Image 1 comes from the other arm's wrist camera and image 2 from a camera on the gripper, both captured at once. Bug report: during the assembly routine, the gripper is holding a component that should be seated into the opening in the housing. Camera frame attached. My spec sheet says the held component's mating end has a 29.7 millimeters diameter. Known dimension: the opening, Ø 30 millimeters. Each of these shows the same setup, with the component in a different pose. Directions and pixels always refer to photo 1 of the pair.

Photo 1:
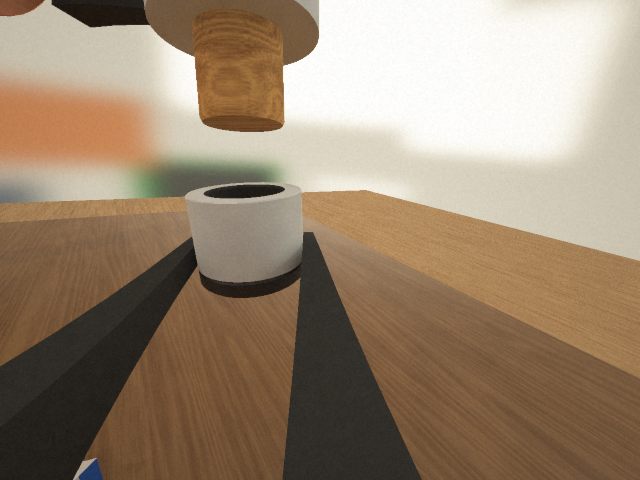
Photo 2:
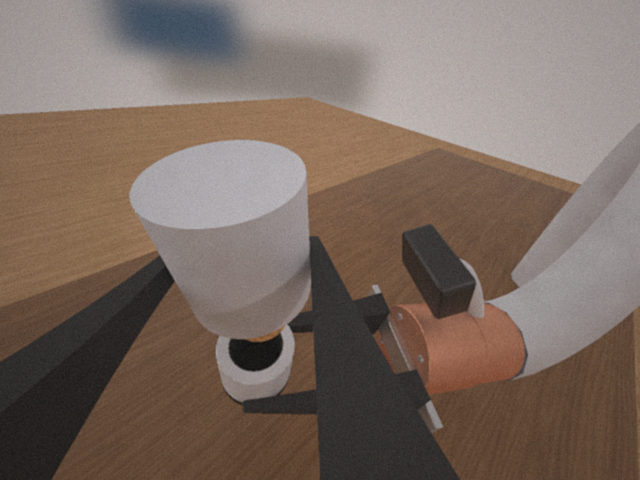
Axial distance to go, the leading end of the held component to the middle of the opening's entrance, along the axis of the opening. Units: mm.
24 mm

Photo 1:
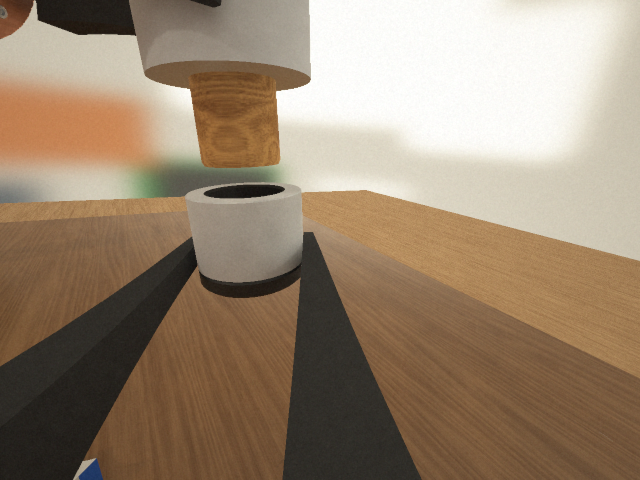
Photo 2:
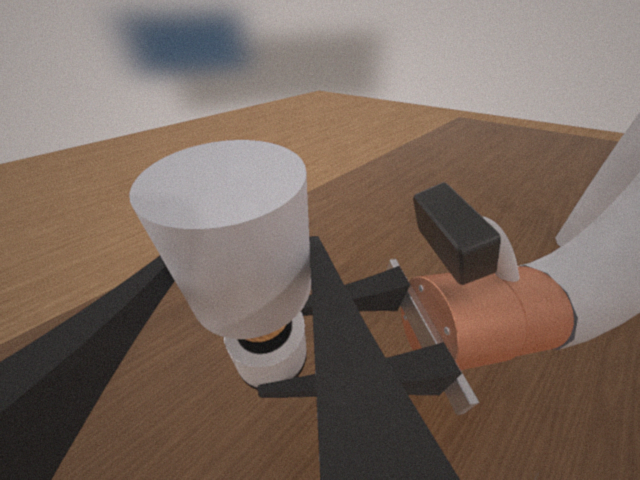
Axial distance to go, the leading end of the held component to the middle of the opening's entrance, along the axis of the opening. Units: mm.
10 mm

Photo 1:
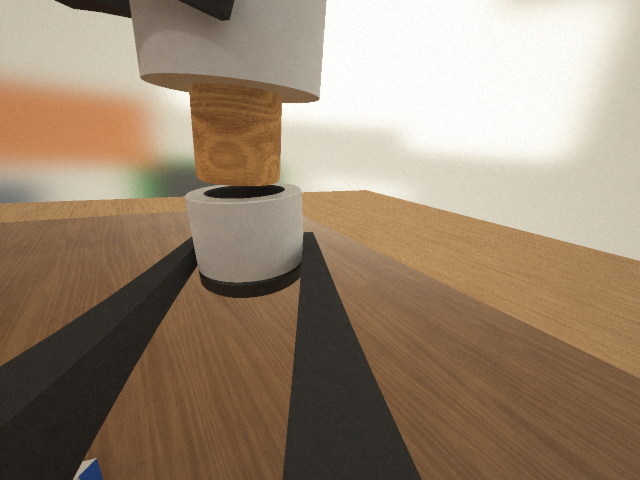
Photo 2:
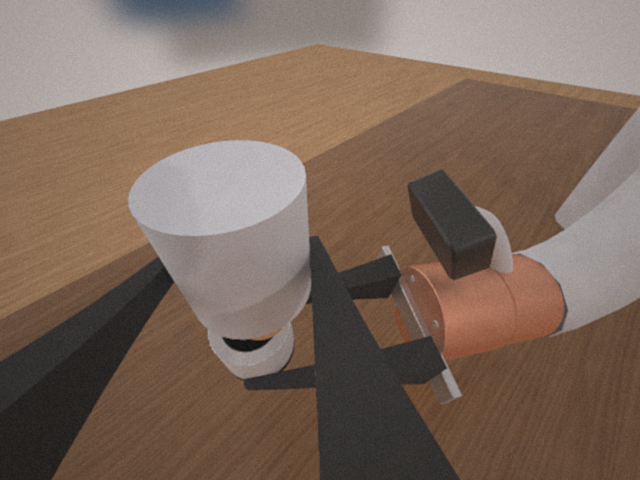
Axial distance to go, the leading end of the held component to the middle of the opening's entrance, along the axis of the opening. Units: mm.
6 mm

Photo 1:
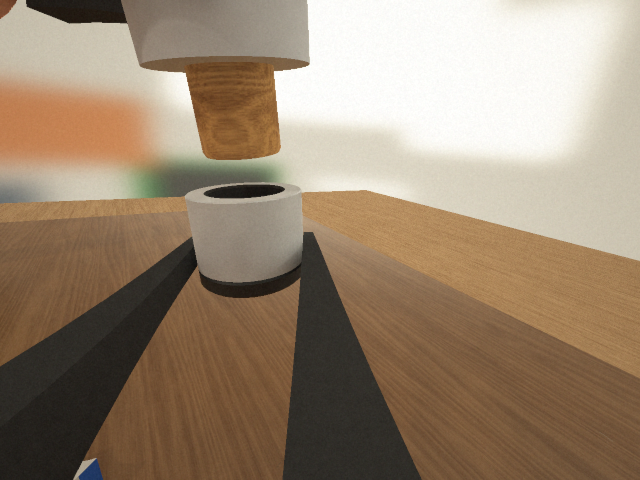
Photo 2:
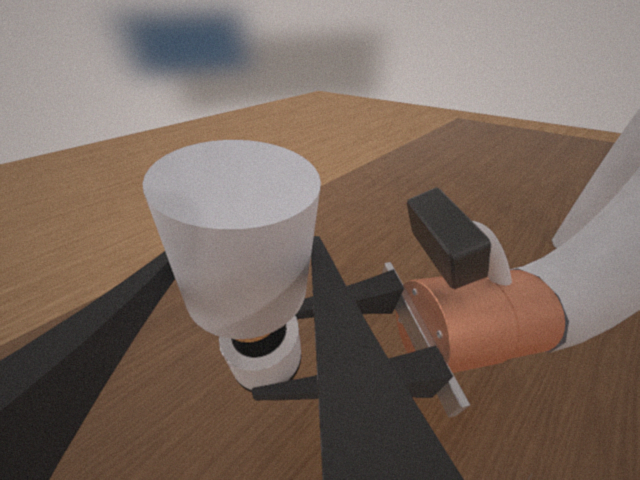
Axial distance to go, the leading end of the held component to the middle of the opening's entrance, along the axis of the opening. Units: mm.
14 mm
